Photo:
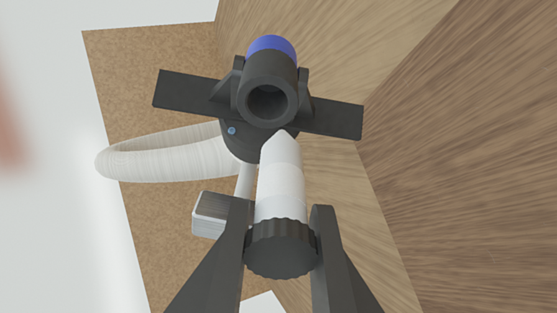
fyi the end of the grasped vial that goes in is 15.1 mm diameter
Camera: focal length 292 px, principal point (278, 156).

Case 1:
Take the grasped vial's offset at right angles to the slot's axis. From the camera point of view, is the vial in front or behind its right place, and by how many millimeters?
Behind, 3.4 mm
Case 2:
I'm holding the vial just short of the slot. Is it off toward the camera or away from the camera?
It's off away from the camera.
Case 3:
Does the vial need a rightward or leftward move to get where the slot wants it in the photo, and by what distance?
Leftward, 6.8 mm
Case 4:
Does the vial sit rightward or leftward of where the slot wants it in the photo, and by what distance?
Rightward, 6.8 mm
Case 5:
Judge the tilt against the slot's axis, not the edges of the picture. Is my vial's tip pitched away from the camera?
Yes.
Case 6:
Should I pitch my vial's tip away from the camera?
No.
